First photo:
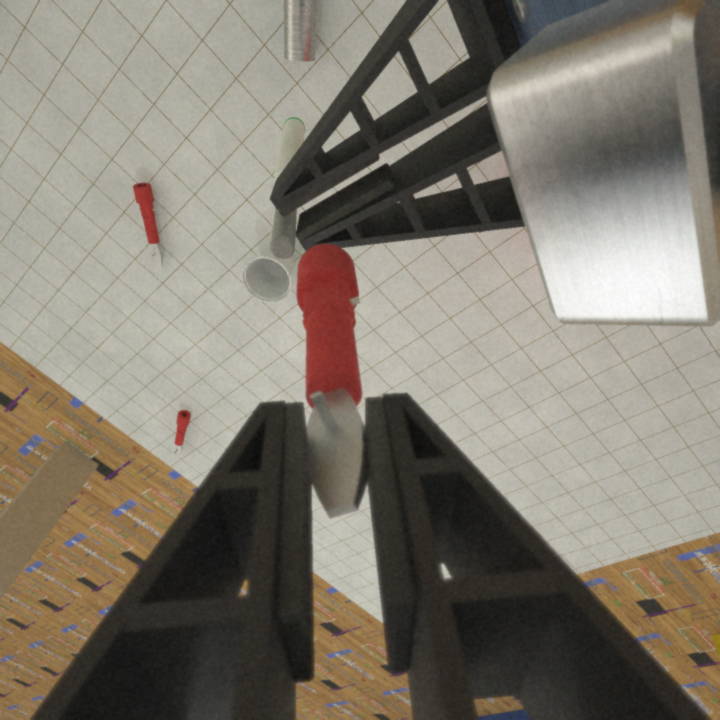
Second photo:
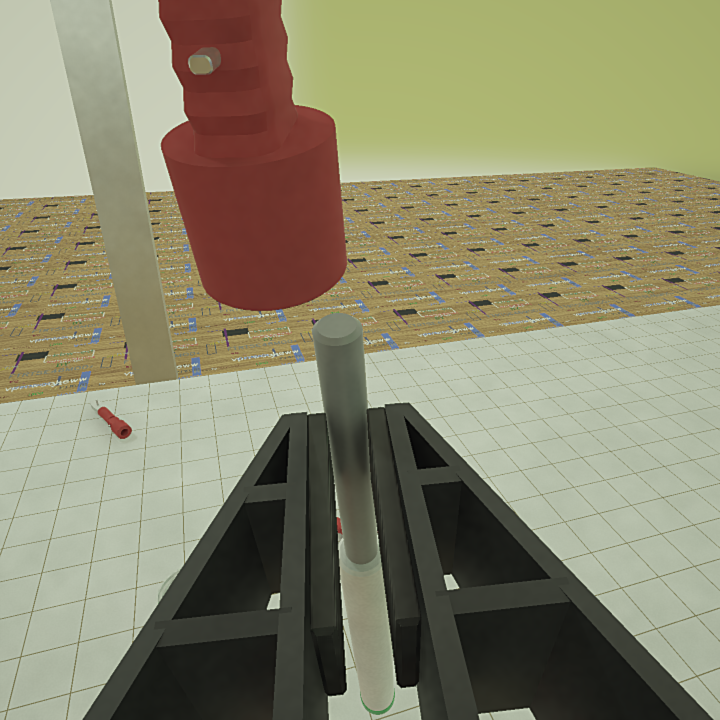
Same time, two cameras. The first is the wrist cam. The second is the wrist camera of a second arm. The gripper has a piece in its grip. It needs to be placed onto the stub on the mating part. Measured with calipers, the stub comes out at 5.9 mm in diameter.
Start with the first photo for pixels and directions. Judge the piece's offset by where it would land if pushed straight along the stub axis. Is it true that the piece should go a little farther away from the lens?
Yes
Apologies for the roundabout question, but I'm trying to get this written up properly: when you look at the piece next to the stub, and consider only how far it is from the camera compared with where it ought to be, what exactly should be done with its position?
Move it farther from the camera
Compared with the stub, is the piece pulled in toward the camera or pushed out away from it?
Pulled in
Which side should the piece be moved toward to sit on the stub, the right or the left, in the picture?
left
